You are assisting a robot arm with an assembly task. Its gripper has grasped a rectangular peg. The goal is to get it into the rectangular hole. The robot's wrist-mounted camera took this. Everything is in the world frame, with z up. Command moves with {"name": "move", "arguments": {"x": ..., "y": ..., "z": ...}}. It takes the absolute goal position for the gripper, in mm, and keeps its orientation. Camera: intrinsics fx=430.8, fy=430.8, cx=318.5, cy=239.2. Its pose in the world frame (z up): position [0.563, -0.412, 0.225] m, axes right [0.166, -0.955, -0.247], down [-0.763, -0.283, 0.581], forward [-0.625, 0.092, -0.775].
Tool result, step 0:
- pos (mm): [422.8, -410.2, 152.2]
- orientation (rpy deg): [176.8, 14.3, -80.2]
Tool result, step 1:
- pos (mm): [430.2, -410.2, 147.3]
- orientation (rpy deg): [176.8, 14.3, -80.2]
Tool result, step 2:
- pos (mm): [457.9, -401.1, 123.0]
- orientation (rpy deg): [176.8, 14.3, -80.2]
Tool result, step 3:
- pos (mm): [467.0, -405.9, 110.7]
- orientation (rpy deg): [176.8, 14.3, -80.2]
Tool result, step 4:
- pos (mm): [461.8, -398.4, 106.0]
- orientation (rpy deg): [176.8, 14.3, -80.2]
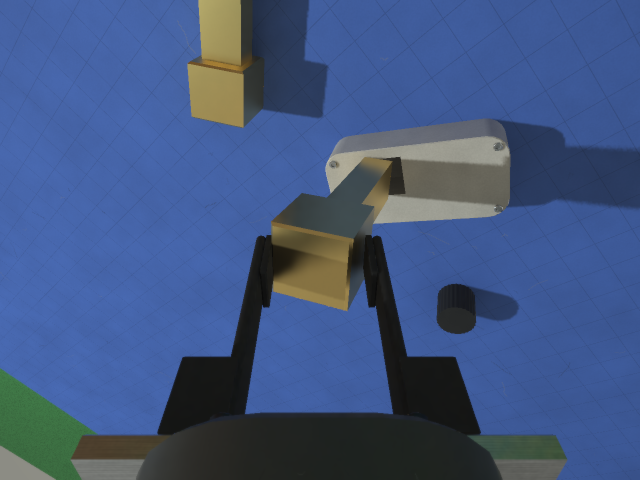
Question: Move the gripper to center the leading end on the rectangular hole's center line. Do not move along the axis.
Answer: {"name": "move", "arguments": {"x": 463.0, "y": -404.1, "z": 106.0}}

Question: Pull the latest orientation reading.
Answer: [176.8, 14.3, -80.2]

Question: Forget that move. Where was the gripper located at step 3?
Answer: [467.0, -405.9, 110.7]

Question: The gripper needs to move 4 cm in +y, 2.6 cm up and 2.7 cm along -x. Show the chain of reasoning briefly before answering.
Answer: Now at [461.8, -398.4, 106.0]
Move by [-27.0, 40.0, 26.0]
x: 461.8 - 27.0 = 434.8
y: -398.4 + 40.0 = -358.4
z: 106.0 + 26.0 = 132.0
So: {"name": "move", "arguments": {"x": 434.8, "y": -358.4, "z": 132.0}}
